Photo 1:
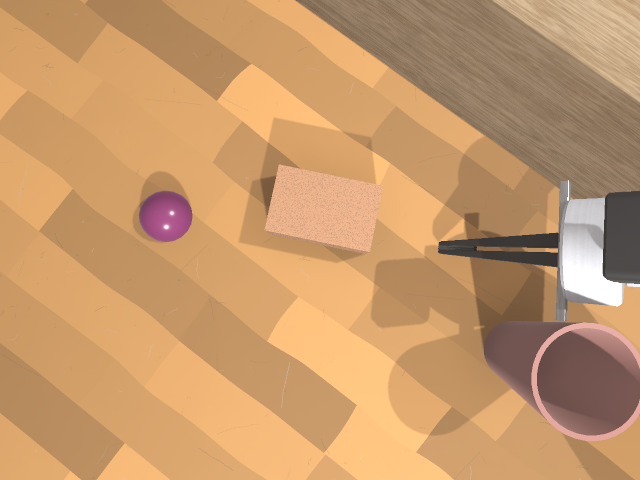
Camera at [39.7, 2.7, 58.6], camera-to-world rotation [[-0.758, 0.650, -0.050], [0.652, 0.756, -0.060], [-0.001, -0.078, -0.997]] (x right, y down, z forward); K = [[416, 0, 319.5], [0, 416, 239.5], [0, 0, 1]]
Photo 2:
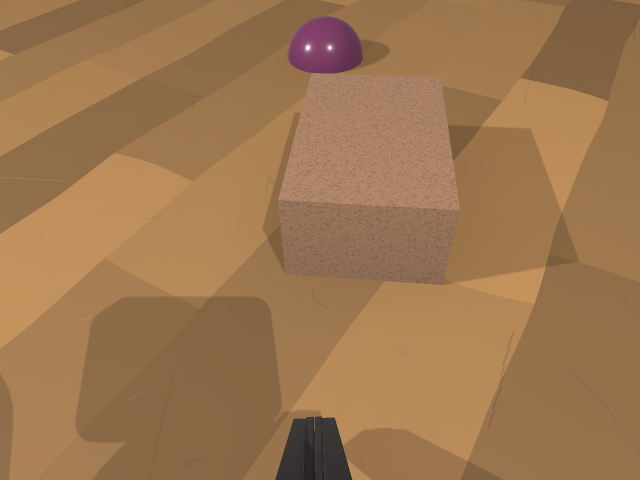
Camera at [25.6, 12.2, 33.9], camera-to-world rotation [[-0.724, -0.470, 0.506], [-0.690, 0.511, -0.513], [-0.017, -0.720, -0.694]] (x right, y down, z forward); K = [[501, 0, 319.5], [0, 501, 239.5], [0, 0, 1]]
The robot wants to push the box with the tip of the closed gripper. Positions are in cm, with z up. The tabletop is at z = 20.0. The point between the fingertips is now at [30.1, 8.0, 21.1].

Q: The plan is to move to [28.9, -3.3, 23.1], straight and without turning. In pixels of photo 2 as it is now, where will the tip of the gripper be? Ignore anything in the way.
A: [570, 191]

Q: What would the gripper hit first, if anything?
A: Nothing
